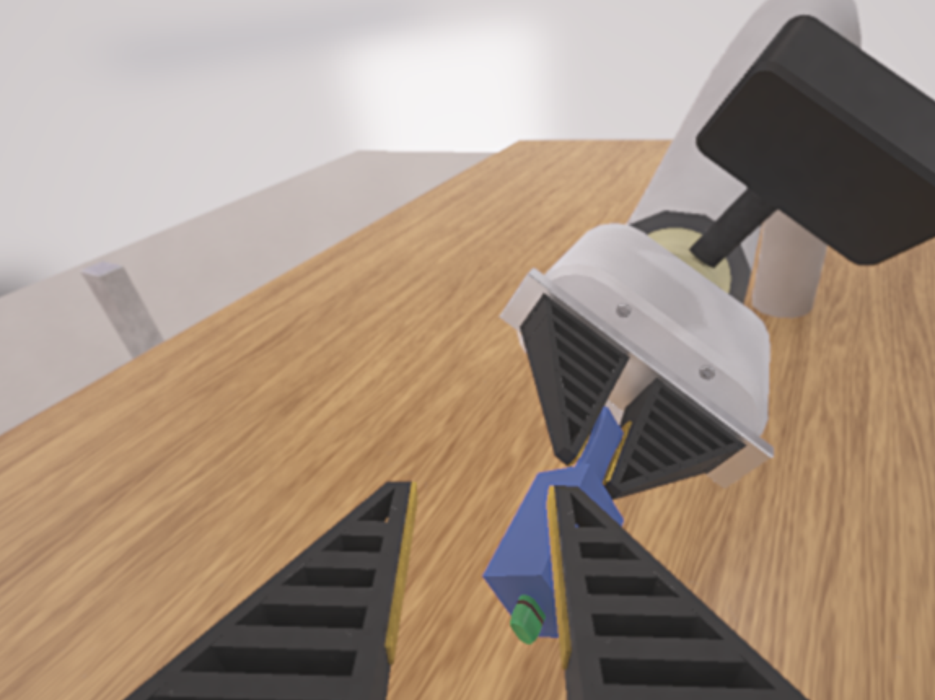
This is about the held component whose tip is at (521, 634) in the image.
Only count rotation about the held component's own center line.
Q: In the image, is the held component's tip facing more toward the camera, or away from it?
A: toward
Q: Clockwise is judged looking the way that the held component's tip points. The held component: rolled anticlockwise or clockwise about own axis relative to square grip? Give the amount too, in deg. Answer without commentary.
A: anticlockwise, 27 degrees
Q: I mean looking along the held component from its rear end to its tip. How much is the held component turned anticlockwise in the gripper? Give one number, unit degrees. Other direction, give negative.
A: 27
